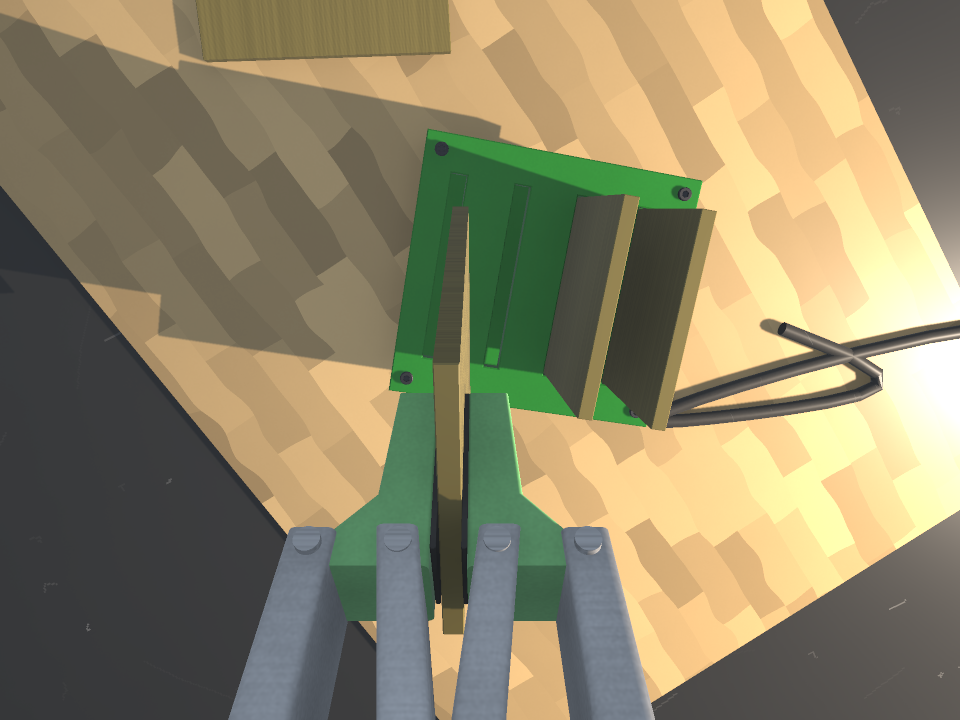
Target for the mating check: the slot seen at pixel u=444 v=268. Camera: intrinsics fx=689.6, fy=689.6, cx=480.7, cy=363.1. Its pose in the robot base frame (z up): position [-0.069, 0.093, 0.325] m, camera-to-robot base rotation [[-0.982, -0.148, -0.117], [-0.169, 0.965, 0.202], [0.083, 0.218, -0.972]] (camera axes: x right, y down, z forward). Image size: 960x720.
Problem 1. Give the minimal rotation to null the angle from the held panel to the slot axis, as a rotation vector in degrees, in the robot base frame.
[17, -2, 0]
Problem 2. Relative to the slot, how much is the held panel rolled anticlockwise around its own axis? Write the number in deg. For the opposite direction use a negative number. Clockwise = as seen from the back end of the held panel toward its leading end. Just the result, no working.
+10.5
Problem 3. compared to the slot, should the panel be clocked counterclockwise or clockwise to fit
clockwise
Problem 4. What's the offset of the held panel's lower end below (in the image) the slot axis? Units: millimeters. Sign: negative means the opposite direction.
+9
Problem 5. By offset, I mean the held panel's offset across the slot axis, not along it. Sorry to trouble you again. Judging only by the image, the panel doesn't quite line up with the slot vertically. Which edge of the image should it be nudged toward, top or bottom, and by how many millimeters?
Top, 9 mm
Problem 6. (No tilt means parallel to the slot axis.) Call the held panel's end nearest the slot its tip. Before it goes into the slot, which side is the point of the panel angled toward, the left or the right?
It's angled toward the right.
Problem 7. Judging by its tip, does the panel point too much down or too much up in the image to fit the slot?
up
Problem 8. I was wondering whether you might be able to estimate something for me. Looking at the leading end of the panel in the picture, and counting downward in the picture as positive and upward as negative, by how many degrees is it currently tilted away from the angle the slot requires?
-16.0°
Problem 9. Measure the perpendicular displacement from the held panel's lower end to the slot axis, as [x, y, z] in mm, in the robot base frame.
[5.4, -8.4, 0.0]
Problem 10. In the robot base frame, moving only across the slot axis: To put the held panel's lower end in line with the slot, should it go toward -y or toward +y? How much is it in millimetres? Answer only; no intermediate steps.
-y, 8 mm
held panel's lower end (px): [462, 310]
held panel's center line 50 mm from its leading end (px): [456, 401]
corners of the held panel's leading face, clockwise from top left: [452, 206], [468, 206], [470, 401], [456, 401]
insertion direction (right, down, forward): [-0.08, -0.22, 0.97]
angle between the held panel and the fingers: 17.2 degrees
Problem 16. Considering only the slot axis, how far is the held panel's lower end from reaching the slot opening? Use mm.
Unclear from nearly end-on: about 21 to 45 mm. A look from the side would settle it.
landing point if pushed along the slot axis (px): [456, 295]
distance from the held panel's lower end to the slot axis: 10 mm
